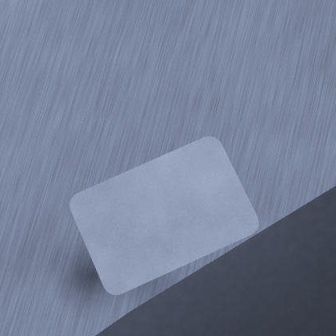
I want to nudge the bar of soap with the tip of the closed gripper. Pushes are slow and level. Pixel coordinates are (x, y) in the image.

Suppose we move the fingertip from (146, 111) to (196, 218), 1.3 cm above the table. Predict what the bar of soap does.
It slides, and turns clockwise by about 40° (seen from above).

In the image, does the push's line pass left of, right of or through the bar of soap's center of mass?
Right of it

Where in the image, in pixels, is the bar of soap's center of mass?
(161, 215)
